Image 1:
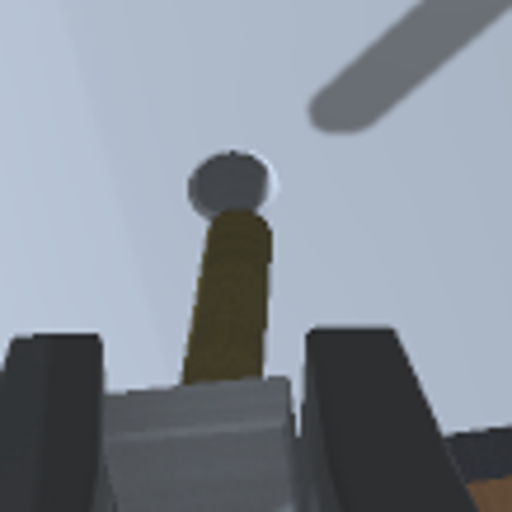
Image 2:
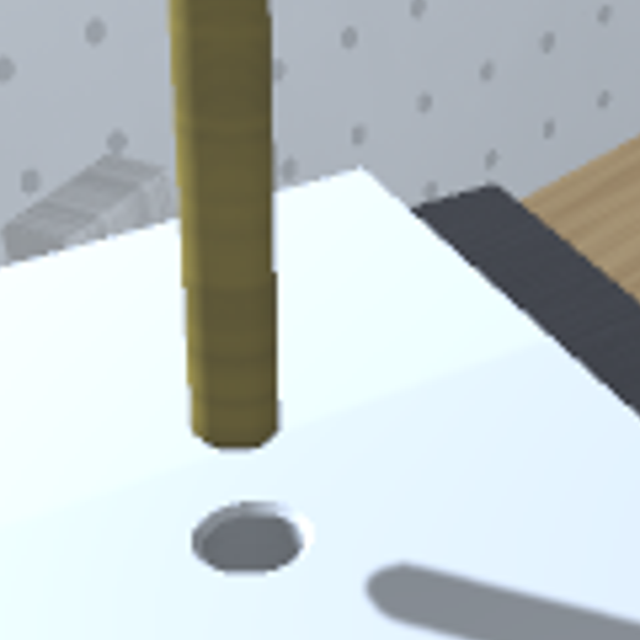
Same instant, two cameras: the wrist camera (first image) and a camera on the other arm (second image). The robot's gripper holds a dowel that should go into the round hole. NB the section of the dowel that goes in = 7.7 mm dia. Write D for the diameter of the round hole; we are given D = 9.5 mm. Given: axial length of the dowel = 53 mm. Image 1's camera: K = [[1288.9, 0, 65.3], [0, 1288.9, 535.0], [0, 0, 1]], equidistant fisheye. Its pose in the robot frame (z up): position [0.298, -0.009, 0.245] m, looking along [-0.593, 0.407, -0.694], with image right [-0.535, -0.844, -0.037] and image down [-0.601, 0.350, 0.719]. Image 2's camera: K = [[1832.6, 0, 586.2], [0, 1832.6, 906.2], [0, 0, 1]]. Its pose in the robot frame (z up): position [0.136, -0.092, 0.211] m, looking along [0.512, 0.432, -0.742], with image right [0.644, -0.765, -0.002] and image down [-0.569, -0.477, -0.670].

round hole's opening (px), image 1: (233, 188)
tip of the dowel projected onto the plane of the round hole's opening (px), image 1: (233, 188)
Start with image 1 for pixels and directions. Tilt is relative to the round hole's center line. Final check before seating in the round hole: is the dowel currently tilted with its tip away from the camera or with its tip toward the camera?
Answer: It is tilted with its tip 9° away from the camera.
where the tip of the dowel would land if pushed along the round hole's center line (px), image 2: (252, 537)
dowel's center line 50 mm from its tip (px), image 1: (208, 486)
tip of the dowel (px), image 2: (235, 436)
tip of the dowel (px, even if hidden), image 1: (239, 235)
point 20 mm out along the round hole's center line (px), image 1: (245, 280)
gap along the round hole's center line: 11 mm
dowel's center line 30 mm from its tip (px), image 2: (222, 75)
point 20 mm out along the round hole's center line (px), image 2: (219, 342)
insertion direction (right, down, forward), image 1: [0.04, -0.72, 0.69]
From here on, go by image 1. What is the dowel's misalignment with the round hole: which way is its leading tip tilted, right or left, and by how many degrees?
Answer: Right, 6 degrees
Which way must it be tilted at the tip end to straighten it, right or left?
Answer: left
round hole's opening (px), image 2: (252, 536)
